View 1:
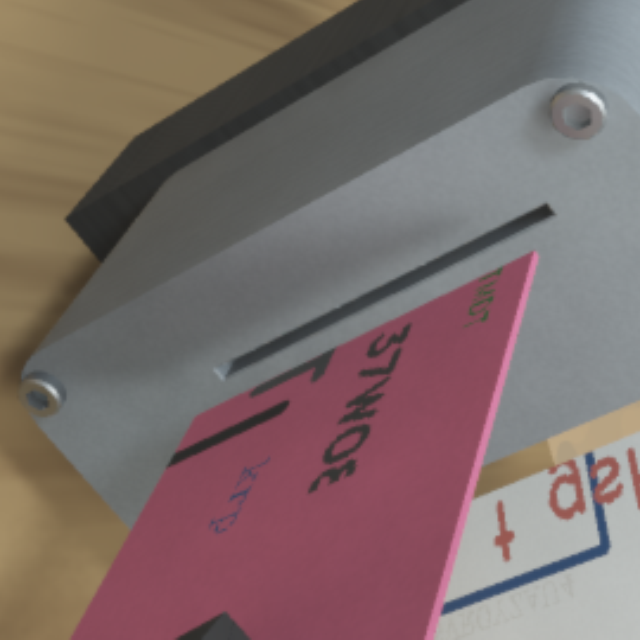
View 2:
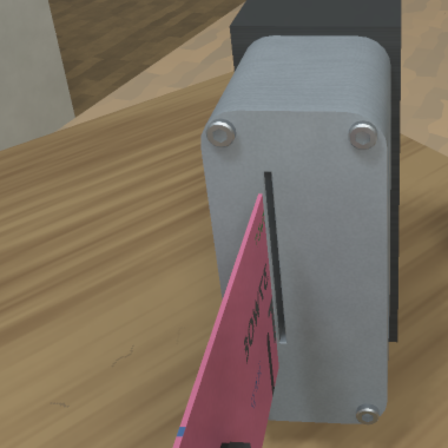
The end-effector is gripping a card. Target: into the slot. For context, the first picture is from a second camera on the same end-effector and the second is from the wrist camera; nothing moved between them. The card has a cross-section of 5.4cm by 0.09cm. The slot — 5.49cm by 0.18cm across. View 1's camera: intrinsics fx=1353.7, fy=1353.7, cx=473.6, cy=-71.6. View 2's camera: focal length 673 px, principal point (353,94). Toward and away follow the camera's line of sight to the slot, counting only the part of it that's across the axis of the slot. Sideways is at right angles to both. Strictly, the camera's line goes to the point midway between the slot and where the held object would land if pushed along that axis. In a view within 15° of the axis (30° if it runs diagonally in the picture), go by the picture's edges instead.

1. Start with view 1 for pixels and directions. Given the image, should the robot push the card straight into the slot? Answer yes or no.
Yes. It's lined up and straight, so push it straight in.
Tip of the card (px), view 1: (357,339)
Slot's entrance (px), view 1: (374,297)
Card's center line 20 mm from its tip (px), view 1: (304,459)
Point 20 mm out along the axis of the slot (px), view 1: (326,405)
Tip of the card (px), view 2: (269,286)
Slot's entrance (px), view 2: (275,263)
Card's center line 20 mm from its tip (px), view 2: (253,350)
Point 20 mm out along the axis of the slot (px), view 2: (260,322)
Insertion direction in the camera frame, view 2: [0.07, -0.44, 0.89]
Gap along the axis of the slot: 8.5 mm
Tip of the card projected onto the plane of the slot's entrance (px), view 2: (275,262)
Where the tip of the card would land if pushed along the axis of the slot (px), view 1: (376,296)
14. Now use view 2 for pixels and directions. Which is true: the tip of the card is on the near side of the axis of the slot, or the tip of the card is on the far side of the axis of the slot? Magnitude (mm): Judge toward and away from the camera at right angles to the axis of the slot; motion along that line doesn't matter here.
Near side, 0.2 mm
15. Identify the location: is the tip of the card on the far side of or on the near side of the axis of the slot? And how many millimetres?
Near side, 0.2 mm
